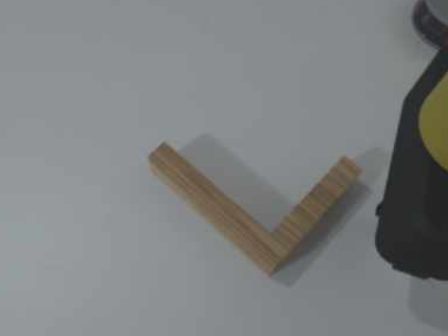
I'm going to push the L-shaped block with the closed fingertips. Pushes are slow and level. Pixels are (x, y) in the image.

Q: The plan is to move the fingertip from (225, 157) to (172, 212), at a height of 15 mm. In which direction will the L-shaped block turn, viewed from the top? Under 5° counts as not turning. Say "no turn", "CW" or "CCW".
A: CCW
